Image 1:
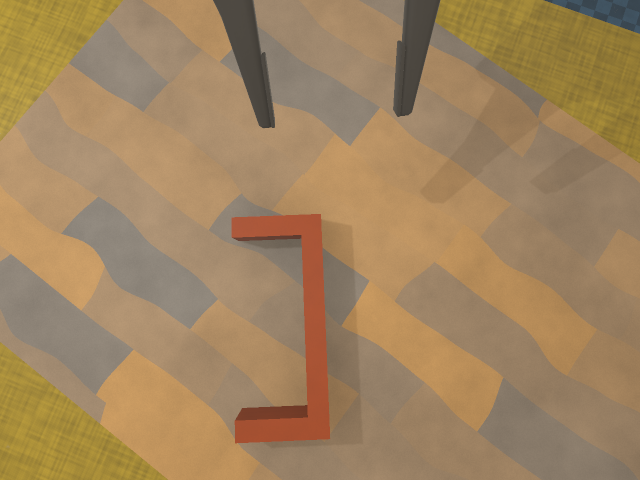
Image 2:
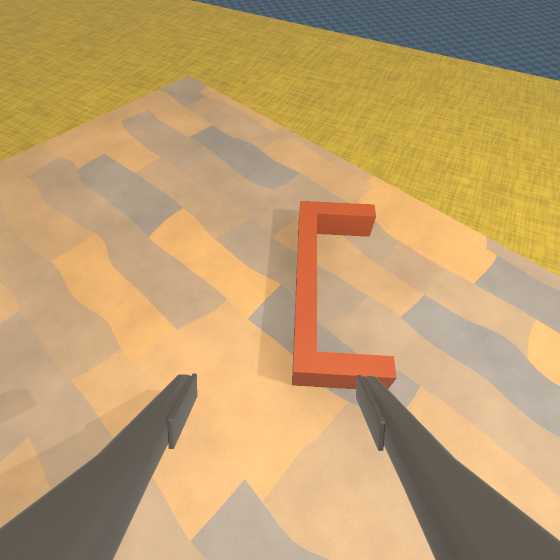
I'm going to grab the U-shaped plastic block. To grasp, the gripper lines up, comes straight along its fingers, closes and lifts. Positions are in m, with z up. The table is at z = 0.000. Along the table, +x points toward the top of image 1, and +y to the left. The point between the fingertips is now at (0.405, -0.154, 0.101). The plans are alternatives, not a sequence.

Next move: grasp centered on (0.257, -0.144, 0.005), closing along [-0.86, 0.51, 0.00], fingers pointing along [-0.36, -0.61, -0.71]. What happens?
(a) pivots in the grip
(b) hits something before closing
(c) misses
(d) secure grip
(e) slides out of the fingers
b

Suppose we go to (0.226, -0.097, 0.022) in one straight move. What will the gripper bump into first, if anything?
The U-shaped plastic block

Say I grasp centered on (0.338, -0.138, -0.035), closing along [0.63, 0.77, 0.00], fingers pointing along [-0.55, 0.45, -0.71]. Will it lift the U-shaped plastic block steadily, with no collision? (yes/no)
no

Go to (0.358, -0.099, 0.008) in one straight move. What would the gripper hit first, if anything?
The U-shaped plastic block

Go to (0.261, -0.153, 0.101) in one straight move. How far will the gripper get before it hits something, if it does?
All the way

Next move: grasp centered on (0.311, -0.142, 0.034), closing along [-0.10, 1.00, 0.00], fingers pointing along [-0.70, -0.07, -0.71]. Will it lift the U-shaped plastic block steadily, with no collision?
No.

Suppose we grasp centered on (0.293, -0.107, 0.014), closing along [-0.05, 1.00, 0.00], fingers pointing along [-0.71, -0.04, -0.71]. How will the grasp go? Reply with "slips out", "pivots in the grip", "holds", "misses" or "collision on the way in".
collision on the way in

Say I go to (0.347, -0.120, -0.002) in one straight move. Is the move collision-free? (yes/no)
no

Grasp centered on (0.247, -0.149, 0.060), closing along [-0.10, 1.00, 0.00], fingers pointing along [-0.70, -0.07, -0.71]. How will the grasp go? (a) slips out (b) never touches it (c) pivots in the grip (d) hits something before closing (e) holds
b
